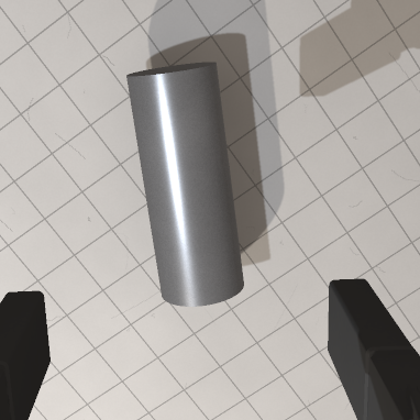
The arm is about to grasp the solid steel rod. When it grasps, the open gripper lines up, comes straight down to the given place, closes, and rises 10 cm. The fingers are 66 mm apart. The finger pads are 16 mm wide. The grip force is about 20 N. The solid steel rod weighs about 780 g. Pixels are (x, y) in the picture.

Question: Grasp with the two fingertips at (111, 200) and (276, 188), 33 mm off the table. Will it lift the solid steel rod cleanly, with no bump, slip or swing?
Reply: No
